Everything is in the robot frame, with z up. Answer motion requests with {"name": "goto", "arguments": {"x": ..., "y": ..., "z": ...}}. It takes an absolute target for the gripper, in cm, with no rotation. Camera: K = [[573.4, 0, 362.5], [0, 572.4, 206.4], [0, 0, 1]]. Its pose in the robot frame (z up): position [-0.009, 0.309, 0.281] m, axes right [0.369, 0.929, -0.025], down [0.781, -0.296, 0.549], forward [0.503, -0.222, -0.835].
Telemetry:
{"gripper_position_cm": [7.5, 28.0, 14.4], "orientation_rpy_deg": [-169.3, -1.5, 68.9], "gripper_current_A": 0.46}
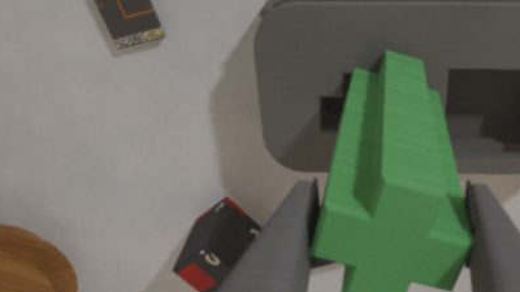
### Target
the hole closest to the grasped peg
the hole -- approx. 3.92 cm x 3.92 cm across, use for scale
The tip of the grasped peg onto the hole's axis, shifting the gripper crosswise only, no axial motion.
{"name": "goto", "arguments": {"x": 8.0, "y": 26.4, "z": 14.4}}
